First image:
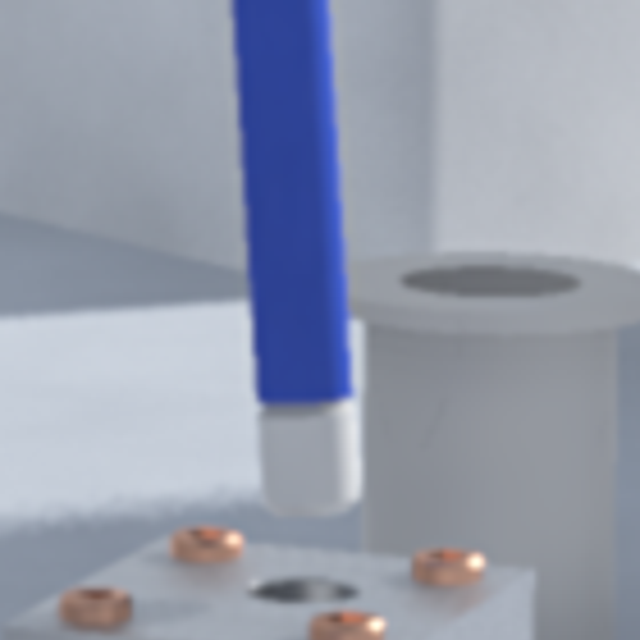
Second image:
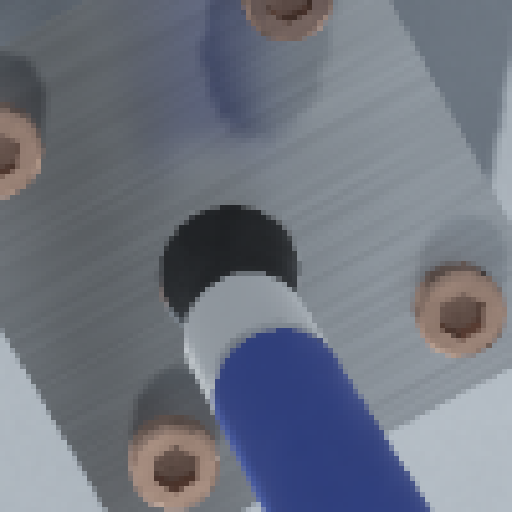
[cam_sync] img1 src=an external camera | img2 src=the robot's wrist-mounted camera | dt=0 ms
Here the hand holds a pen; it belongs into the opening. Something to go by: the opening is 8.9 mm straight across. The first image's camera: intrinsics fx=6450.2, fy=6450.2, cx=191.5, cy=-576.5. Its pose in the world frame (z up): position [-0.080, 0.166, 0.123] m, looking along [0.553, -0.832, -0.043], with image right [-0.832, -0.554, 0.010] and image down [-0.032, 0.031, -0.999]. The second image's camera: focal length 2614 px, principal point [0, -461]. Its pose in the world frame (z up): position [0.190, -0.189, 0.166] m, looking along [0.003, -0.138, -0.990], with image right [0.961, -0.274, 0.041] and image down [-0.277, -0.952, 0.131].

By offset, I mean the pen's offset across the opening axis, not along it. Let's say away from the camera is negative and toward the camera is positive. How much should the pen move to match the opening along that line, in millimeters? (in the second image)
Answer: +0.8 mm
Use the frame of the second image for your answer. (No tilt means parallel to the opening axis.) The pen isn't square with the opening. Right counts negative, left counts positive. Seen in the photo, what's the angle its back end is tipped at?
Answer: -6°
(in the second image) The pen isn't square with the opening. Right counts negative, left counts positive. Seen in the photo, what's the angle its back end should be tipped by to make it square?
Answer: 6°
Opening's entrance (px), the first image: [302, 590]
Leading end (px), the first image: [311, 512]
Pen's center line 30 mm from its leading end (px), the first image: [288, 131]
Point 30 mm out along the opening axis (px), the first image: [306, 213]
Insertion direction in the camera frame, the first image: [-0.01, 1.00, 0.04]
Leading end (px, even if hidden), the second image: [242, 327]
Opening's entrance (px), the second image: [230, 273]
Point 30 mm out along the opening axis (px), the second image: [304, 508]
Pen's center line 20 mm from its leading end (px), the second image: [330, 484]
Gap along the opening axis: 6.2 mm
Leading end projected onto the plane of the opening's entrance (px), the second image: [229, 285]
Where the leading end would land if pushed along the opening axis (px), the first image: [310, 589]
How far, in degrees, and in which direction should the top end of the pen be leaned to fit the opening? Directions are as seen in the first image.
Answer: 4° to the right
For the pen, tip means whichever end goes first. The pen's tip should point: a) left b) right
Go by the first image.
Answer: a
